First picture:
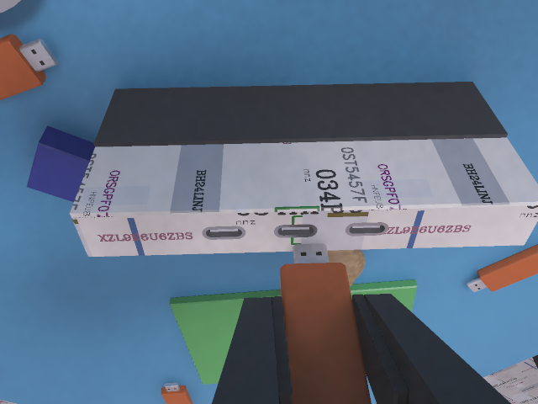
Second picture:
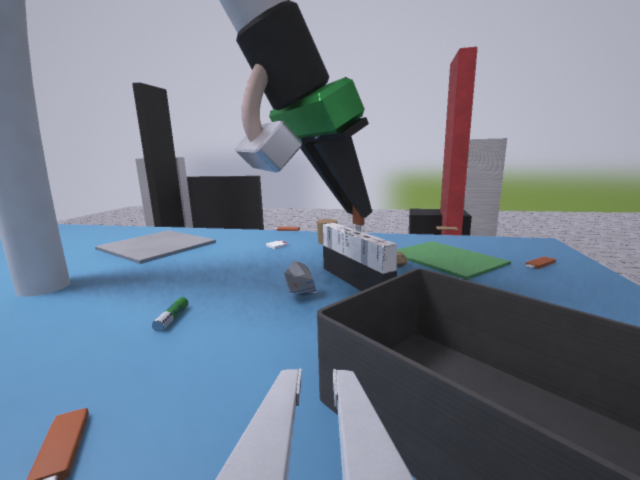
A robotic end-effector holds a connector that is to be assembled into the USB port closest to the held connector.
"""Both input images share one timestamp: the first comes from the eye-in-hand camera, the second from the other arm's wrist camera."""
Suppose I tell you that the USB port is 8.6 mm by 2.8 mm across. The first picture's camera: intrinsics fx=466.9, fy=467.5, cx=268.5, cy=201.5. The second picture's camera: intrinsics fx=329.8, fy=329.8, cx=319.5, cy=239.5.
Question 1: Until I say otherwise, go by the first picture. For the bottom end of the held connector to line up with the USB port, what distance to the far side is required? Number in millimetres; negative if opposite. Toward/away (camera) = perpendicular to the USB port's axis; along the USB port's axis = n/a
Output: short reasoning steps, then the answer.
The first picture: tip at (309, 246), USB port at (295, 231)
The second picture: tip at (358, 230), USB port at (356, 233)
Let g be the gap along the axis, d the offset away from the first picture's camera, and s the offset to the right in the first picture
s ≈ 2.9 mm
In the first picture it looks 4.0 mm out along the axis: 0.74 g + 0.67 d - 0.01 s = 4.0
In the second picture it looks 1.6 mm across the axis (right is positive): 0.76 d - 0.65 s = 1.6
Solving: g = 1.3 mm, d = 4.6 mm
Answer: -4.6
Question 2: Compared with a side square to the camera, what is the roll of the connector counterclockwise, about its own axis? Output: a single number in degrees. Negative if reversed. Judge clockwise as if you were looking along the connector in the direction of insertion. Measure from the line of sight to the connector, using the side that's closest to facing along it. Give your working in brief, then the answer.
Across its tip, its midline runs from (292, 246) to (326, 246)
Square to the camera, that would run from (292, 248) to (326, 244)
So it's rolled about 8° clockwise
Answer: -8
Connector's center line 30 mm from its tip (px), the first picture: (323, 362)
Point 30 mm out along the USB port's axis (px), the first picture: (306, 346)
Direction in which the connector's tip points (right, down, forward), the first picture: [-0.03, -0.70, 0.72]
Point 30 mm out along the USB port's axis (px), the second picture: (356, 203)
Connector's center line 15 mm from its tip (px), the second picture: (358, 216)
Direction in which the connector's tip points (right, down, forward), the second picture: [0.03, 0.97, 0.26]
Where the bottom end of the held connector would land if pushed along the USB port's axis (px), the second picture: (358, 232)
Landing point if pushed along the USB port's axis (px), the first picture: (309, 242)
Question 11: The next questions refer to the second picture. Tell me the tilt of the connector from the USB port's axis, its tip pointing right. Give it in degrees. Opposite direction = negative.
0
